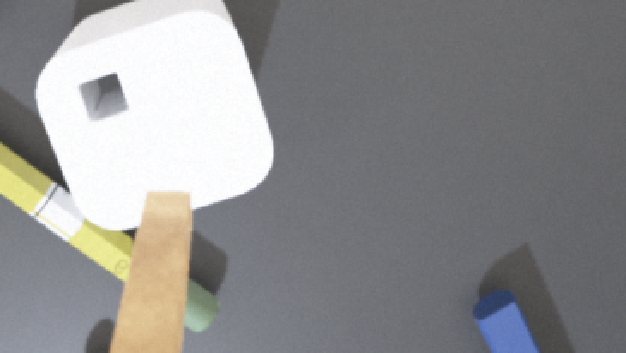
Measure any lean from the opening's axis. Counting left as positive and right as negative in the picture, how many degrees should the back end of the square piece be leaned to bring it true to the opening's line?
-3°
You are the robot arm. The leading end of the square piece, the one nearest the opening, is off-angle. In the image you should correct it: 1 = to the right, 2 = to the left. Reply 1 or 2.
2
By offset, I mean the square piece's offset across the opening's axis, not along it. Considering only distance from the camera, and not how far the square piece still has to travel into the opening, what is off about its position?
It is too far from the camera
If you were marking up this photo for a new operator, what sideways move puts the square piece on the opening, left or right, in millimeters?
Left, 14.6 mm
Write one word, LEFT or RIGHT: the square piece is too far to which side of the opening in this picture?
RIGHT
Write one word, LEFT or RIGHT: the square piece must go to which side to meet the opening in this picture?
LEFT
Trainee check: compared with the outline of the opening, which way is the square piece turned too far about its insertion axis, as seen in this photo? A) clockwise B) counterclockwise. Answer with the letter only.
A
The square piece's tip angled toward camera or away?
toward
